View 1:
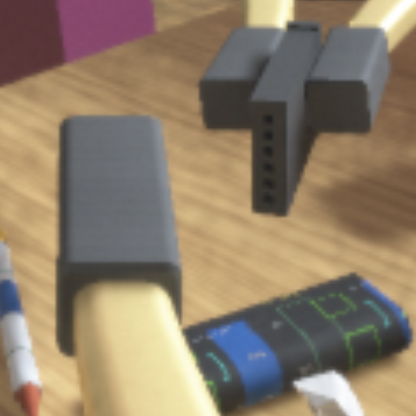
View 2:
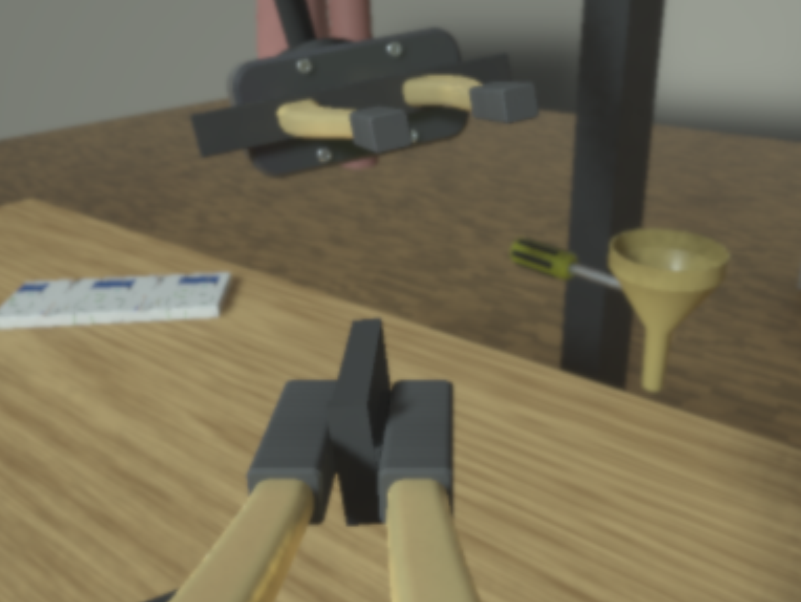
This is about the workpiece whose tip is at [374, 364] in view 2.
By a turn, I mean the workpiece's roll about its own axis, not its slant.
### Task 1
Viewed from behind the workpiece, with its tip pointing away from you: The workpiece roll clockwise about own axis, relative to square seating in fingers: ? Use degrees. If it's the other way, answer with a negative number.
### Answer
-5
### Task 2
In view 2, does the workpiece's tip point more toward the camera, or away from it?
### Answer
Away
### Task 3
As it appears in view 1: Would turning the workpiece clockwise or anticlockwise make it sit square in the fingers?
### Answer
Anticlockwise
